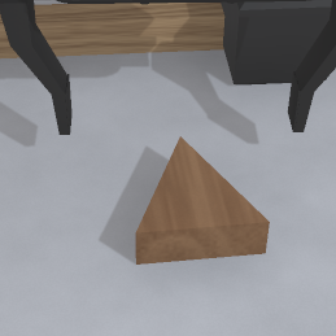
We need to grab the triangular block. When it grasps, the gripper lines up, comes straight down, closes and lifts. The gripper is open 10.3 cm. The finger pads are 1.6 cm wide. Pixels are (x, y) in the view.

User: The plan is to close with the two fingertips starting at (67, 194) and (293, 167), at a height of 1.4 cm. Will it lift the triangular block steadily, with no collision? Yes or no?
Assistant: Yes
